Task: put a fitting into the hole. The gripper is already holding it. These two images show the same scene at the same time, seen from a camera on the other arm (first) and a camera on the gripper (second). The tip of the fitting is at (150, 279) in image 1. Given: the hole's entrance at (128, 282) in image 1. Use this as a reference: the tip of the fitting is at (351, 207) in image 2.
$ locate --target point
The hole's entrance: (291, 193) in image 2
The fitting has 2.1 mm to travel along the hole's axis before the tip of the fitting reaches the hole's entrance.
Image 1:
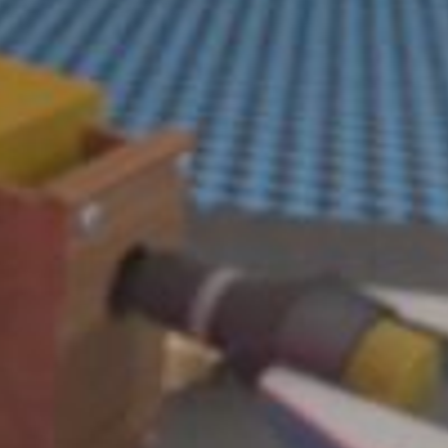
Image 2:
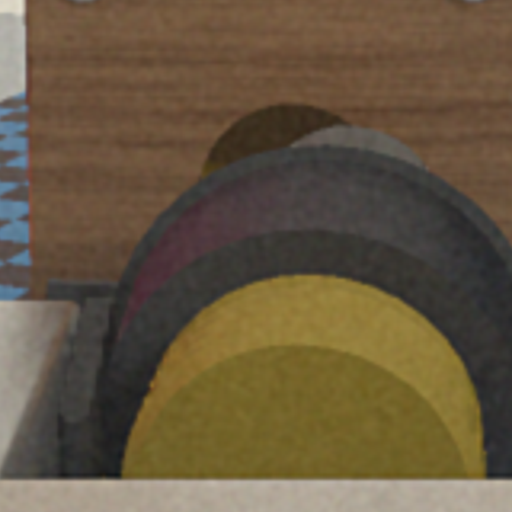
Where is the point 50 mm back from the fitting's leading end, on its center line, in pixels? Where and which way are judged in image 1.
(371, 375)

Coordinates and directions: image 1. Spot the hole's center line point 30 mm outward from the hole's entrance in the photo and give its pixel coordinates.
(262, 333)

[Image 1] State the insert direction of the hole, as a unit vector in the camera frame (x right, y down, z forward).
[-0.84, -0.30, 0.46]

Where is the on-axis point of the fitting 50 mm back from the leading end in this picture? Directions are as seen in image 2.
(311, 443)

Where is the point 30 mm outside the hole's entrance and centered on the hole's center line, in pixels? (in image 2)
(297, 311)

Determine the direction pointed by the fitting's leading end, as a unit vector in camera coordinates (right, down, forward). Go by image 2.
[0.10, -0.15, 0.98]

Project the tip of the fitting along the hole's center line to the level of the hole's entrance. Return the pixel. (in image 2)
(349, 200)

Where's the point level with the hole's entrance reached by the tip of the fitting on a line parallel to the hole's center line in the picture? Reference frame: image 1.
(141, 275)

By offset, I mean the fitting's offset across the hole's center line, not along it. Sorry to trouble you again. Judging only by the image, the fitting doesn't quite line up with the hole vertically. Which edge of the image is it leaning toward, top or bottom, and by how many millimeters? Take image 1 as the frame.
Top, 2.2 mm

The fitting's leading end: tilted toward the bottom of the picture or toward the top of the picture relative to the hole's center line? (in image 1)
Up

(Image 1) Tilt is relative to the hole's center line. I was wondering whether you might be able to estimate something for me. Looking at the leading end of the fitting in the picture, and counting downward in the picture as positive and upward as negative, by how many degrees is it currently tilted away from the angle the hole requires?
-3°

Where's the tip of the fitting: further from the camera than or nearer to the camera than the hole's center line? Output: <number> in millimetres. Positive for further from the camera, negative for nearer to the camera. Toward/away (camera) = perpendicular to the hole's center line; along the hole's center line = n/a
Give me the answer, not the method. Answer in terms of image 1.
4.8

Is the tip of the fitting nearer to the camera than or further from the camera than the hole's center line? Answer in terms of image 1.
Further

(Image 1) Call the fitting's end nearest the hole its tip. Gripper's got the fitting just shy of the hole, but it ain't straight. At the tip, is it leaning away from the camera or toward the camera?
Away

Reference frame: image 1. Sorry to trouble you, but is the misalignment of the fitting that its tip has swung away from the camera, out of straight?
Yes
